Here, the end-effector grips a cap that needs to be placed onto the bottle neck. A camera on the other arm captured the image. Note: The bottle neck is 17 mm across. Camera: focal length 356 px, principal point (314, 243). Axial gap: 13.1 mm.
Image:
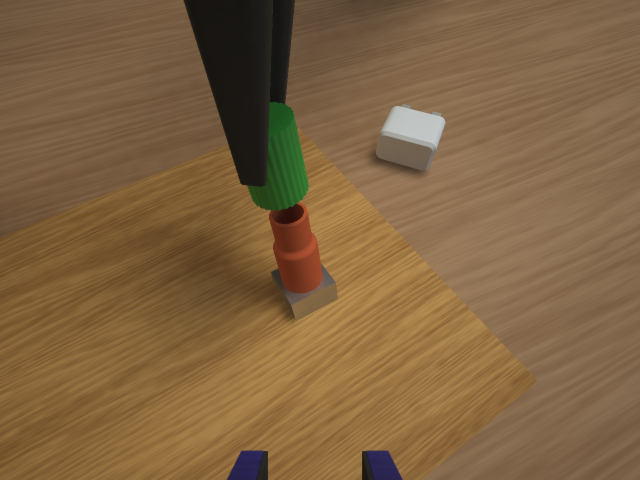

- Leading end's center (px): (280, 189)
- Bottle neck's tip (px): (287, 213)
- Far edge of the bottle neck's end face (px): (285, 201)
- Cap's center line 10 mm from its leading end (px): (274, 170)
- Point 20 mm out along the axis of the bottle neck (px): (279, 174)
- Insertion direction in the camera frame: [0.12, 0.70, 0.70]
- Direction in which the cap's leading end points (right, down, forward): [0.15, 0.63, 0.76]
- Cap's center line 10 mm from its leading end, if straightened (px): (275, 168)
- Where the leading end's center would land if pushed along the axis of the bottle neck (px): (285, 214)
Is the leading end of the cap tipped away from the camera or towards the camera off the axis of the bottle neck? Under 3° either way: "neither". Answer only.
Away
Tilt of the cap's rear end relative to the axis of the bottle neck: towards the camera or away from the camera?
Towards
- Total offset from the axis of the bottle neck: 1 mm
